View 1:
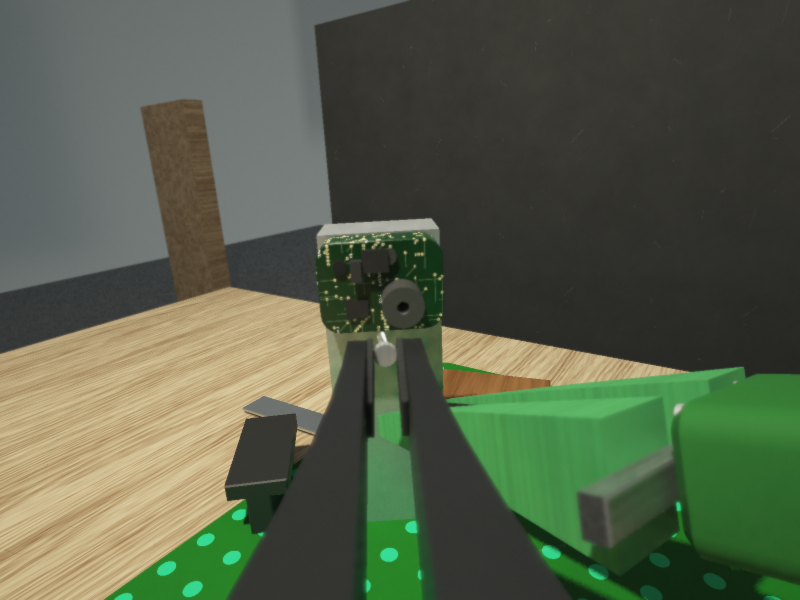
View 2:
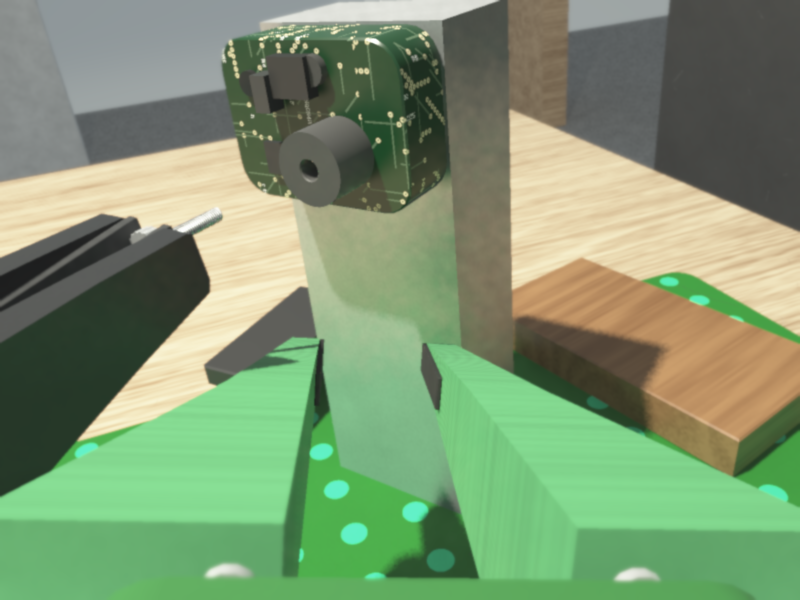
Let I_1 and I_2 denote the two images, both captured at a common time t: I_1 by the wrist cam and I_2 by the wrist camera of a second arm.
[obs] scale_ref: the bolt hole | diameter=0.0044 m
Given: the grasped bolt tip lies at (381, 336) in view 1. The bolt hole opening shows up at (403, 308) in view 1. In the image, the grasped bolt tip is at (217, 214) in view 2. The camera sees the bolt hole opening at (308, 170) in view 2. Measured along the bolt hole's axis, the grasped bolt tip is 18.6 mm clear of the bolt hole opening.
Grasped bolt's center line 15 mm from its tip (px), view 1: (384, 351)
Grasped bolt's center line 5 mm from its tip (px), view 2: (199, 223)
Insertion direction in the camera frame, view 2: [0.53, -0.46, 0.71]
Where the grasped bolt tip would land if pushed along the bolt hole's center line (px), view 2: (280, 182)
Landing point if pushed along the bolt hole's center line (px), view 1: (381, 318)
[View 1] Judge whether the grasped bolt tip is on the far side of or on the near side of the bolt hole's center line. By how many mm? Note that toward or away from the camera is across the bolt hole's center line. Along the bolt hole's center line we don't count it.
Far side, 3 mm
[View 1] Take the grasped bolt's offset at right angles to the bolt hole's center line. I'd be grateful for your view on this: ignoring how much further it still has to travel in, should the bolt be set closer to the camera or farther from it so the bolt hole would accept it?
closer
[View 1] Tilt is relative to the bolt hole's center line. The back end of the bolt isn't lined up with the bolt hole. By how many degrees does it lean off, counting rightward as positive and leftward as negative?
+4°
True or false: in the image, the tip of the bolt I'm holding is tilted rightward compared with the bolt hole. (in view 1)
False
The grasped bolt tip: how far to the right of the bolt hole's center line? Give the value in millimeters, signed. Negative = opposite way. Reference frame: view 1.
-9
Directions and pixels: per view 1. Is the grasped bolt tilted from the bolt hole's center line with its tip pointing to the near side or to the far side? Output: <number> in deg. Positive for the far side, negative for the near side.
2
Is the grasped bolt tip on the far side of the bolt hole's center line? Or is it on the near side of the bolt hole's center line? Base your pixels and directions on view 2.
Far side
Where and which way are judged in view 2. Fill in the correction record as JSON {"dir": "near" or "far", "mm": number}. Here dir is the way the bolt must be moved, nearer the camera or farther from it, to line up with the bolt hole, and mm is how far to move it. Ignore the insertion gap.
{"dir": "near", "mm": 9}
